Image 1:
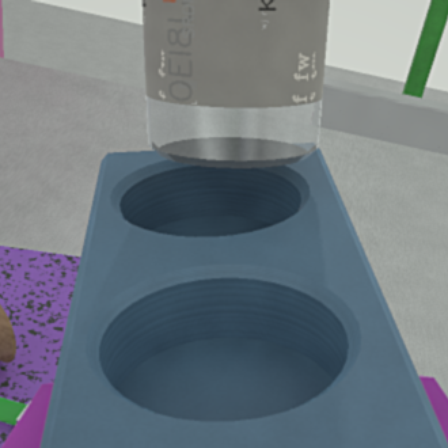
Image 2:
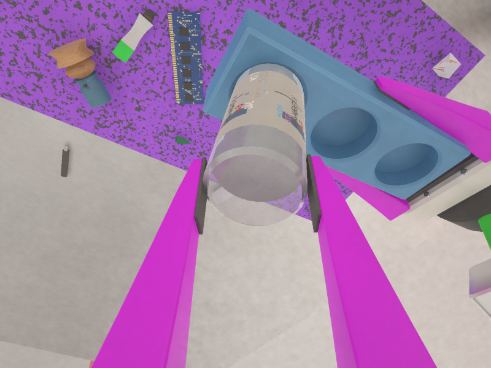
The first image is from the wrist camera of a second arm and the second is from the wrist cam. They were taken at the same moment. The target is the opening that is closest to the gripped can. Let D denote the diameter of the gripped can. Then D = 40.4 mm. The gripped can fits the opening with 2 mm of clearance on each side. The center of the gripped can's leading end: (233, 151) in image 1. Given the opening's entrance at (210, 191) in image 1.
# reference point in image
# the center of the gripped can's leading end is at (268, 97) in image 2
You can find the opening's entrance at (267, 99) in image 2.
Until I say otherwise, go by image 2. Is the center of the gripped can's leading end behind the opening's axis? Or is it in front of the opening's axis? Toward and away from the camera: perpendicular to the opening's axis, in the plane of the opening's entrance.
In front
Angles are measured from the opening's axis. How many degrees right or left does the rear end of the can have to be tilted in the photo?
6° right.
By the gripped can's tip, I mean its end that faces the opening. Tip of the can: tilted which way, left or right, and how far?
6° to the right
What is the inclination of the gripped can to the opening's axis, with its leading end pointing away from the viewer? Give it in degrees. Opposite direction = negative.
+8
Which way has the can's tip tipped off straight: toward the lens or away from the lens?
Away from the lens, by 8°.
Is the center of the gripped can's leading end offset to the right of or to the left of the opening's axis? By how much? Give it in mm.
Right, 0.5 mm
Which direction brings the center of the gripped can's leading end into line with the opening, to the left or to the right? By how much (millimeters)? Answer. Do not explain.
Left, 0.5 mm
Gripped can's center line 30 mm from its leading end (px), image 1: (235, 7)
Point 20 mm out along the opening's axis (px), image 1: (205, 105)
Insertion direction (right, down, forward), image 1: [0.03, 0.76, 0.65]
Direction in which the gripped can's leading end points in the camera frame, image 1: [-0.02, 0.86, 0.52]
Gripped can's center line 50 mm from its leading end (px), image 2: (261, 145)
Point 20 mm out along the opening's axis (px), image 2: (269, 119)
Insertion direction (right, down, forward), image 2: [0.01, -0.74, 0.67]
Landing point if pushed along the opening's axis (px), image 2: (267, 89)
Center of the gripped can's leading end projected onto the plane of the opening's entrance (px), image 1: (233, 184)
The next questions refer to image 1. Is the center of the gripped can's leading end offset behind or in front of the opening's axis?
Behind
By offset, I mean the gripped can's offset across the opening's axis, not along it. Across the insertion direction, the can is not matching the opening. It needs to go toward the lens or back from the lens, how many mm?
Toward the lens, 3.8 mm.
